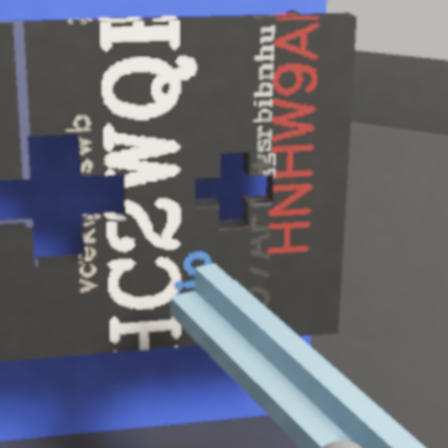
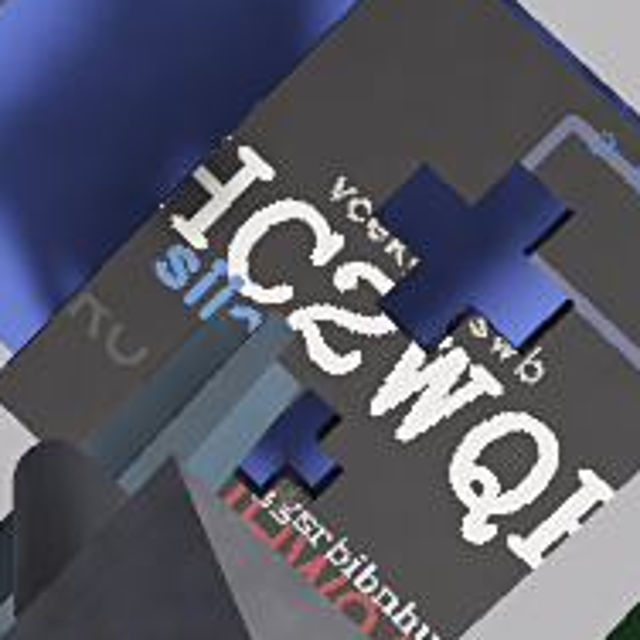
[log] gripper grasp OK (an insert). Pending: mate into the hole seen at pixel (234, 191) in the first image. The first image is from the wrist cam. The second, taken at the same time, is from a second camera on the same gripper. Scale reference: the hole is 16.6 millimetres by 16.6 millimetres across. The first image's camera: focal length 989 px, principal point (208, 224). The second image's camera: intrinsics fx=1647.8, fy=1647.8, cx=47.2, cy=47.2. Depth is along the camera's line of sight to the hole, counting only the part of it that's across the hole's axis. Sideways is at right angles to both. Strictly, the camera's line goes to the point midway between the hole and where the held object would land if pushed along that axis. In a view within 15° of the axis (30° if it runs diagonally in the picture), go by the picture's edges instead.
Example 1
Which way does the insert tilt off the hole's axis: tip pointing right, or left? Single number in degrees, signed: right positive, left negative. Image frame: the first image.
-14.5
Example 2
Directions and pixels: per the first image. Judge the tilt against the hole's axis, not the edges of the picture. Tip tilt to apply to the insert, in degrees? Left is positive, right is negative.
-14.5°
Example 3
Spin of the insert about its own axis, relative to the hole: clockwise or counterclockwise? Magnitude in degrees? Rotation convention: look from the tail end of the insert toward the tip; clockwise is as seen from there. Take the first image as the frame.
0.0°
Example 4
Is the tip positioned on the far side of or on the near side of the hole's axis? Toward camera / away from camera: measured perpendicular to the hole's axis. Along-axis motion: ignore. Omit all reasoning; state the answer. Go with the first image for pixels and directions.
Far side
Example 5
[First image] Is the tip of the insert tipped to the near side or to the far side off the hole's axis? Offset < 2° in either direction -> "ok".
Near side
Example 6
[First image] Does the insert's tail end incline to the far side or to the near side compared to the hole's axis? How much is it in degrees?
15.8° to the far side
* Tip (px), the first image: (200, 295)
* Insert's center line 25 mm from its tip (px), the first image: (270, 361)
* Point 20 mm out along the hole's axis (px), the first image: (256, 224)
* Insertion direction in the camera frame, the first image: [-0.19, -0.35, 0.92]
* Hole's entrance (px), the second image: (284, 443)
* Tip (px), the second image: (253, 351)
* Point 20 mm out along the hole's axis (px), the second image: (283, 493)
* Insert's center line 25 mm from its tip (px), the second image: (178, 435)
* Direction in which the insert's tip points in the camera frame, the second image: [0.46, -0.24, 0.85]
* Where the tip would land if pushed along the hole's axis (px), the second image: (257, 317)
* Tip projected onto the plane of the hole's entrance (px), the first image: (185, 261)
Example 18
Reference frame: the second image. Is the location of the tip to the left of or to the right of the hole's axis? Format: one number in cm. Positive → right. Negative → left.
-0.50
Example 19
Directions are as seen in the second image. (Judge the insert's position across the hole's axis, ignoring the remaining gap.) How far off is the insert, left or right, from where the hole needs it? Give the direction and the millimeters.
5.0 mm left
